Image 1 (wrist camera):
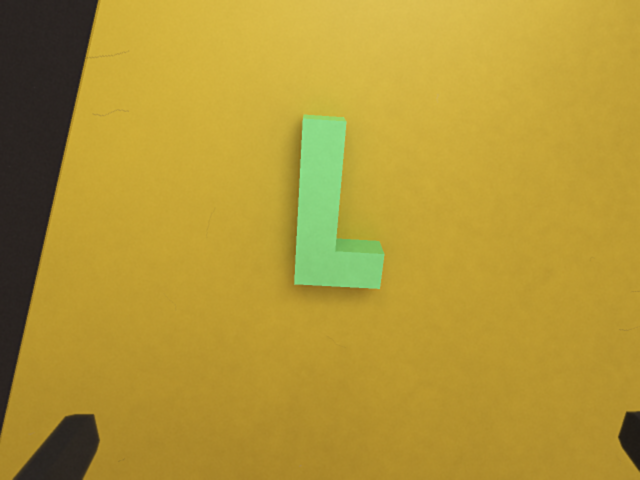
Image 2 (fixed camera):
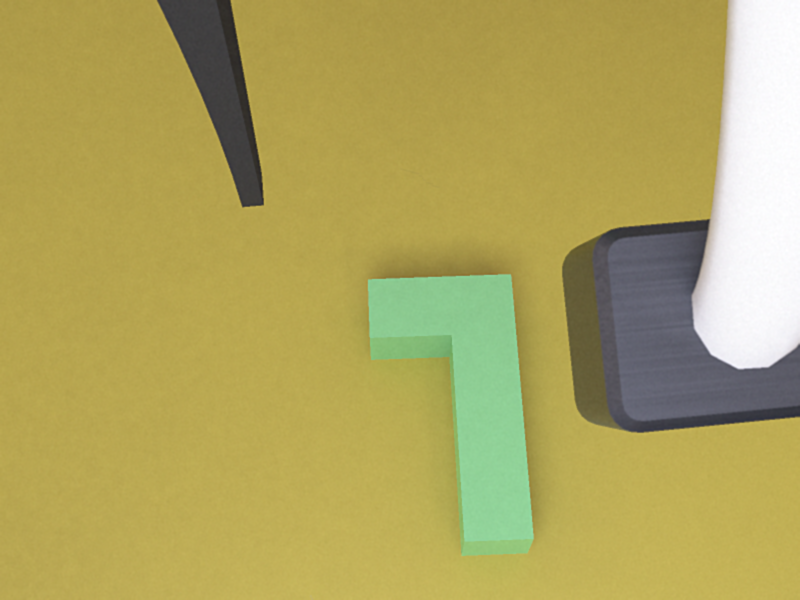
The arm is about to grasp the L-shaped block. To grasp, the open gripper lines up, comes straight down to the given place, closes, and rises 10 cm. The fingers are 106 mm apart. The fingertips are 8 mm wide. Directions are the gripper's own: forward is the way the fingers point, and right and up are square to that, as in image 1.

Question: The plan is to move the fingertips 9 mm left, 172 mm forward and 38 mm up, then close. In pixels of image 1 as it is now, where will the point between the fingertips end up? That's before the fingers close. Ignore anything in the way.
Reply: [315, 127]

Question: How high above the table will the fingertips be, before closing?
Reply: 11 mm

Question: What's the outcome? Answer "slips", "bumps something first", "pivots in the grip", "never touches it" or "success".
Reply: success
